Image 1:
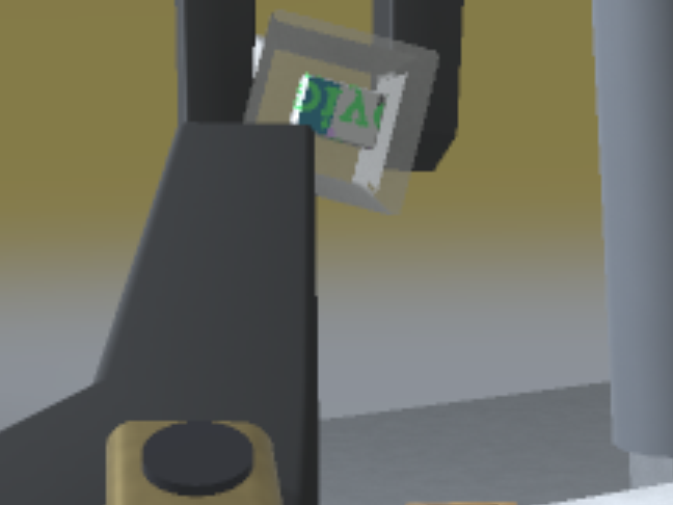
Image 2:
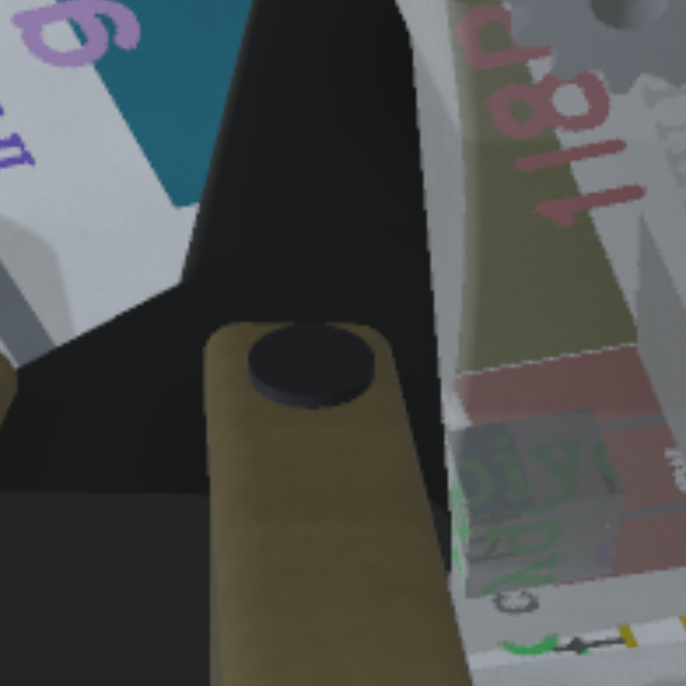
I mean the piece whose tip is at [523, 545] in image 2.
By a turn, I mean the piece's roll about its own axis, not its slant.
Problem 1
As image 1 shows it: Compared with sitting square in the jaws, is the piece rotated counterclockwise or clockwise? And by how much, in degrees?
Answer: clockwise, 12 deg
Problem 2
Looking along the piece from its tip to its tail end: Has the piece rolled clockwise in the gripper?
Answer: yes
